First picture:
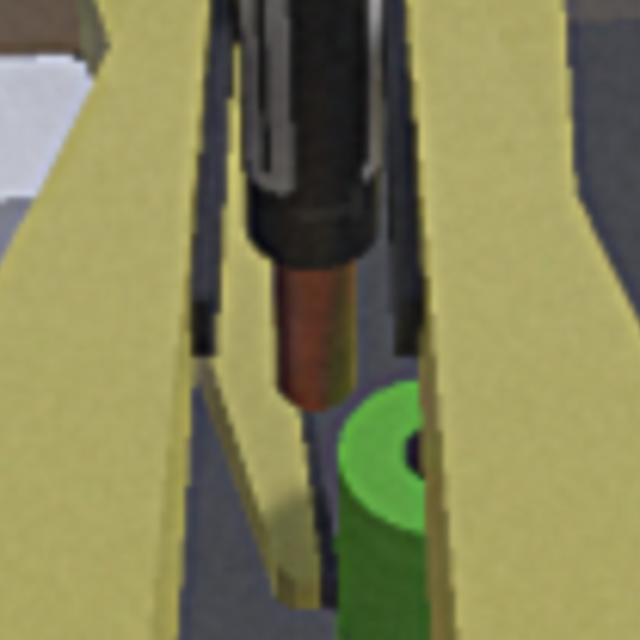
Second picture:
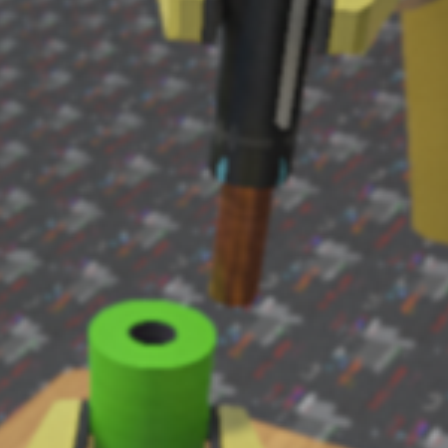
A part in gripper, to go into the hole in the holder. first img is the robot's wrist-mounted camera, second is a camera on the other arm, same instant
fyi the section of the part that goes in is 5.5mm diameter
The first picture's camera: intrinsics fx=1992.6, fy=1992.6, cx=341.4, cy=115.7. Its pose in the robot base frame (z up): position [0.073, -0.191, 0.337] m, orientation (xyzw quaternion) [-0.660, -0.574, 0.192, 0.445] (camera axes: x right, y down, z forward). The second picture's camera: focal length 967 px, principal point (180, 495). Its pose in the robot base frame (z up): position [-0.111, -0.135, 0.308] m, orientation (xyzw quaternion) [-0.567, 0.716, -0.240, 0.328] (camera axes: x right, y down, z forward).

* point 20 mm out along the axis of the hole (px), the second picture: (159, 162)
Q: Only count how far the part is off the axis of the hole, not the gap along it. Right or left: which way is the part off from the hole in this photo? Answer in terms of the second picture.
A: It's off to the right.
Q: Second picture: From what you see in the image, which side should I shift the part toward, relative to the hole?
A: The left
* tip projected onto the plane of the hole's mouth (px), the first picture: (315, 446)
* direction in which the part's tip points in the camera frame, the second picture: [-0.08, 0.76, 0.65]
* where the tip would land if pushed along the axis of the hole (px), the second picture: (228, 343)
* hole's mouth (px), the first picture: (444, 453)
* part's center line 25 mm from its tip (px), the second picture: (263, 55)
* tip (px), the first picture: (315, 382)
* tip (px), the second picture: (233, 295)
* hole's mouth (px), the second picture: (152, 332)
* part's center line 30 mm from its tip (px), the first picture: (308, 14)
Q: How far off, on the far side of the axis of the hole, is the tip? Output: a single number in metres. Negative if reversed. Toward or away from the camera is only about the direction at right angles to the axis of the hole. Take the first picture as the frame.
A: 0.000
